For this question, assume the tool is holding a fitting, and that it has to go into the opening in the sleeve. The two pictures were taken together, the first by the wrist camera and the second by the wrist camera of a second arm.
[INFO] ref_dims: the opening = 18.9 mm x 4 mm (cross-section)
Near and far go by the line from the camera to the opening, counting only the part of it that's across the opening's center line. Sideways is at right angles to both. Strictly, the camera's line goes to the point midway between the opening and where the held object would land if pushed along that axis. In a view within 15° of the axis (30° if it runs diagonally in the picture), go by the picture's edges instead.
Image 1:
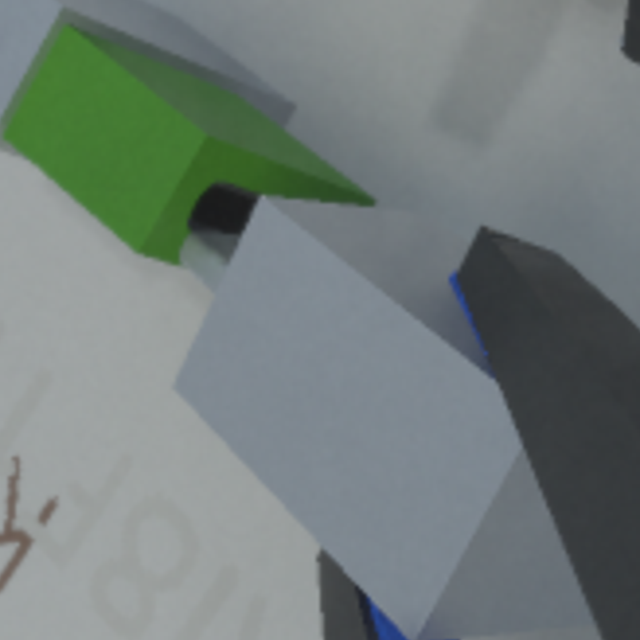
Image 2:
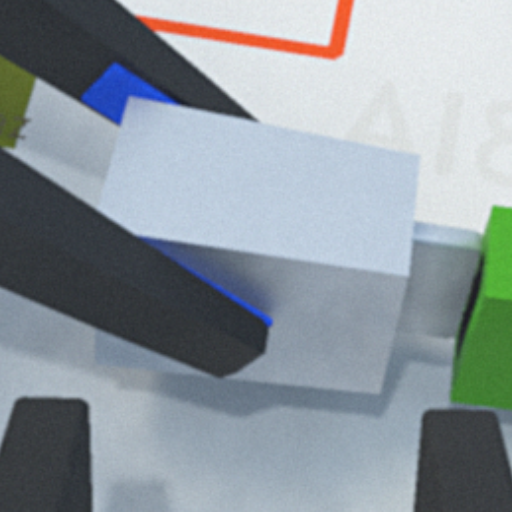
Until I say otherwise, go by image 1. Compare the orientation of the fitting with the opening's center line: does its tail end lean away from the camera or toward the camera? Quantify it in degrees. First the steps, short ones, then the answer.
If it were straight, the fitting would be seen about 53° from end-on
It's seen about 52° from end-on
Its tail end leans 53 - 52 = 1° toward the camera, so its leading end points away from the camera
Answer: toward, 1°
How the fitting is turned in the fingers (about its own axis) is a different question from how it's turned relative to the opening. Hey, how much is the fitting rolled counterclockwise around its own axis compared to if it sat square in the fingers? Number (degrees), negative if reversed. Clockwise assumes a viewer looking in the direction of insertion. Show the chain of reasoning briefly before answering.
Across its leading end, its midline runs from (240, 266) to (254, 236)
Square in the fingers, that would run from (240, 266) to (254, 236)
So it's rolled about 0°
Answer: 0
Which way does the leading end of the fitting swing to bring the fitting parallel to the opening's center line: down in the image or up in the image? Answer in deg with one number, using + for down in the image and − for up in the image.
1
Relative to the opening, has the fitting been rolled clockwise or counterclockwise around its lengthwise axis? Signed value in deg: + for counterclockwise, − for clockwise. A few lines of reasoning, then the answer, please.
Across its leading end, its midline runs from (240, 266) to (254, 236)
Matched to the opening, that would run from (238, 266) to (256, 236)
So it's rolled about 10° counterclockwise
Answer: 10
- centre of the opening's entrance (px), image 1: (262, 226)
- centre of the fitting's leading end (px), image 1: (247, 251)
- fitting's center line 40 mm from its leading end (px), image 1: (529, 492)
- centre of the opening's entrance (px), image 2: (469, 308)
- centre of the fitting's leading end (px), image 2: (467, 287)
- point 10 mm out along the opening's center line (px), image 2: (389, 297)
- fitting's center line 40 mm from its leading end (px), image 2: (152, 239)
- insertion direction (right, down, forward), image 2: [0.99, 0.14, -0.04]
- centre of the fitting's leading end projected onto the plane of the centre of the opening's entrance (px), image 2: (472, 287)
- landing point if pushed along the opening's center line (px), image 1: (244, 248)
